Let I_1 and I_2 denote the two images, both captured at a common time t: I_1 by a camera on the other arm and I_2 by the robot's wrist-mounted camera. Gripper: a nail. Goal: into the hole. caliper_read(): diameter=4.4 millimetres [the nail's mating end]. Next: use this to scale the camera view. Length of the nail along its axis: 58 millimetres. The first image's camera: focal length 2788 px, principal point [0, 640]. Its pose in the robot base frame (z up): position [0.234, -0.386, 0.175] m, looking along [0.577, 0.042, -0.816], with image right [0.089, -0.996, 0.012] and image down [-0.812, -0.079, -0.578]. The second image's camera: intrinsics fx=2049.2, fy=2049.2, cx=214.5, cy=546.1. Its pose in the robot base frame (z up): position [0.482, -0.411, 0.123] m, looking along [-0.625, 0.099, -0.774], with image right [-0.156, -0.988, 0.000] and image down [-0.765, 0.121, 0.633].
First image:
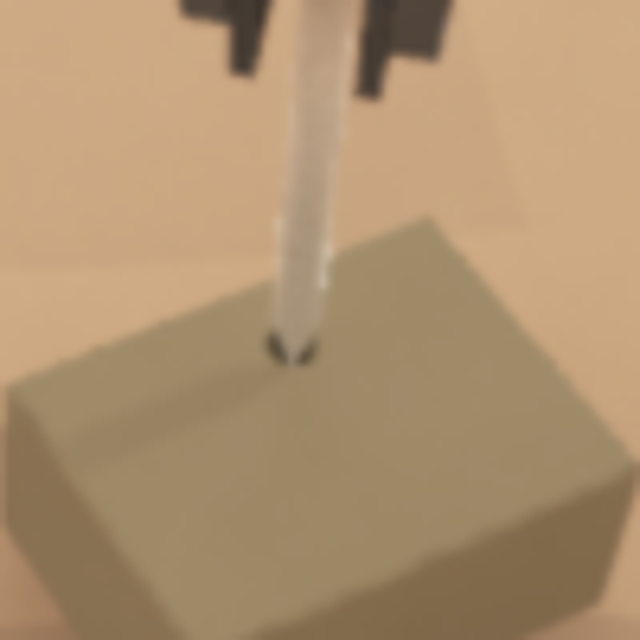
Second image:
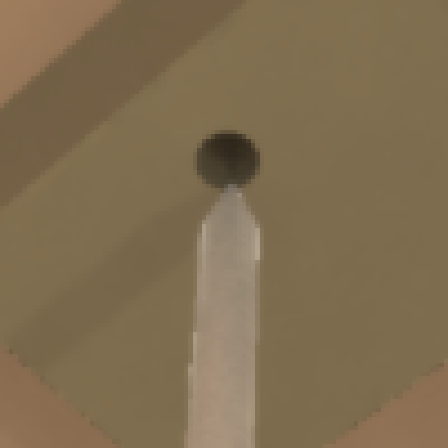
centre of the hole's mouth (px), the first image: [292, 345]
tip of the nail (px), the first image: [292, 361]
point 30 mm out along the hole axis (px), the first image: [327, 104]
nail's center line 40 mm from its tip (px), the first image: [323, 38]
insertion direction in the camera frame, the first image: [-0.01, 0.58, 0.82]
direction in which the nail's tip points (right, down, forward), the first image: [0.03, 0.56, 0.83]
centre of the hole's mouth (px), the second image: [227, 161]
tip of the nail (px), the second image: [232, 186]
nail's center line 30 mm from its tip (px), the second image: [220, 422]
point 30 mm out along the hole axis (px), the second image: [229, 383]
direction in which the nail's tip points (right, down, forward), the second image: [0.03, -0.66, 0.75]
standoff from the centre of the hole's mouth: 0.2 mm
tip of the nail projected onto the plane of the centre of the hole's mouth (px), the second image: [232, 185]
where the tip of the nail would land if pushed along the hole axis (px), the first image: [292, 362]

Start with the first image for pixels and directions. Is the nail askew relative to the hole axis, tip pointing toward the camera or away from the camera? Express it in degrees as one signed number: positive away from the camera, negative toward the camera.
2

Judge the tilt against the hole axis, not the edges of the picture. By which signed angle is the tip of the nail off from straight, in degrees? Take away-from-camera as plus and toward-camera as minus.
+2°

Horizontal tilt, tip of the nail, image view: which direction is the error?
Right

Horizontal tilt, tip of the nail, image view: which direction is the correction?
Left

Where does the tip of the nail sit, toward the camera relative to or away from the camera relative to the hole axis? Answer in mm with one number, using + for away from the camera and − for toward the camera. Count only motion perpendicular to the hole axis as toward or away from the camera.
-2.1
